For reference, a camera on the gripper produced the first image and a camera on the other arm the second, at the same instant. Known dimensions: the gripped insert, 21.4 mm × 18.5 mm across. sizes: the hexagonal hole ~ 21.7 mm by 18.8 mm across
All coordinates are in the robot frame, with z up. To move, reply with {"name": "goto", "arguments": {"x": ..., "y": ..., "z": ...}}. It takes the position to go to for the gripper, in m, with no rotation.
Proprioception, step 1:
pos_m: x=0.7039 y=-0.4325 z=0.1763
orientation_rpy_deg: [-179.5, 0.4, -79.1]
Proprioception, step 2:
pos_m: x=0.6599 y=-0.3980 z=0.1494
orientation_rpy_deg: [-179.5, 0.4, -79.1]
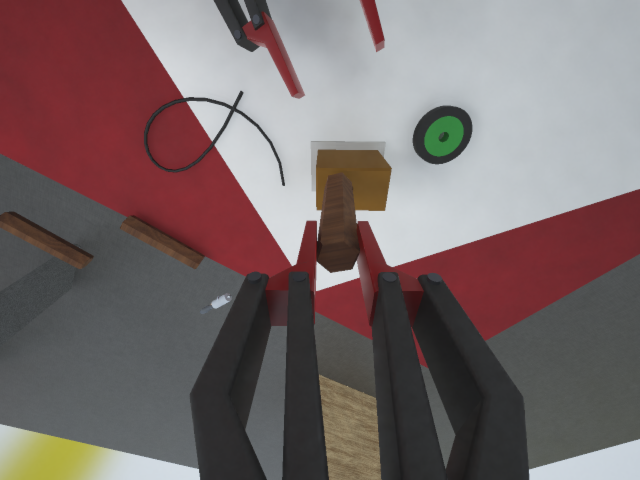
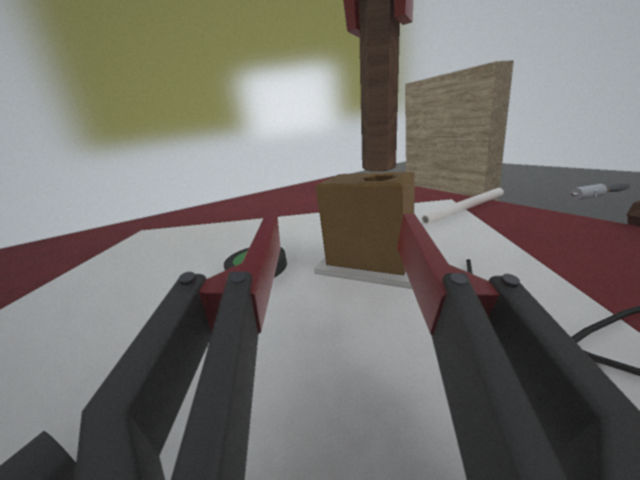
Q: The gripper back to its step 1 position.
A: {"name": "goto", "arguments": {"x": 0.7039, "y": -0.4325, "z": 0.1763}}
